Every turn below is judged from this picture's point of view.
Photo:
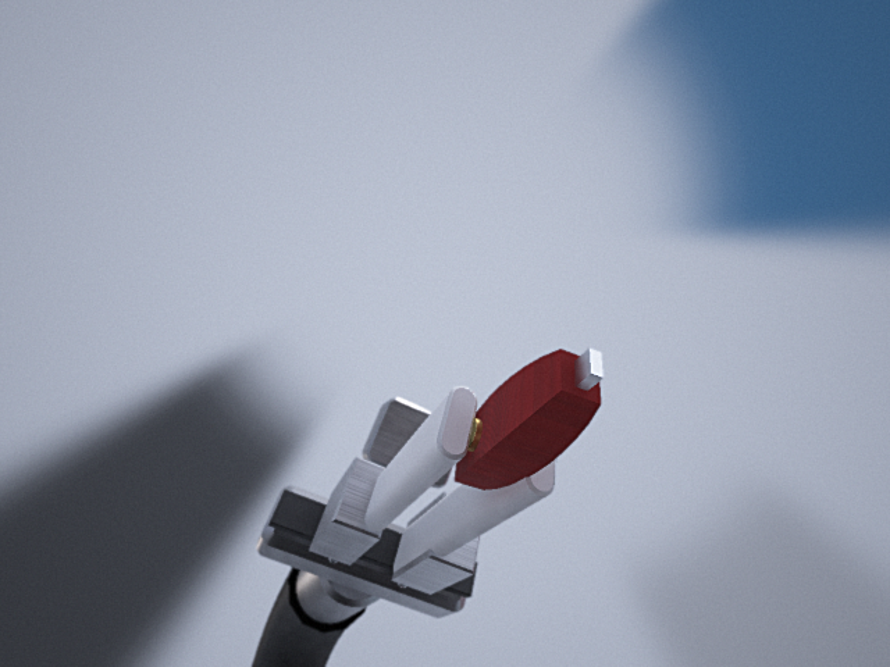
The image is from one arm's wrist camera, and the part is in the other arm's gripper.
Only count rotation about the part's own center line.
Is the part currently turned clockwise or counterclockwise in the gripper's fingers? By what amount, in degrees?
6° counterclockwise
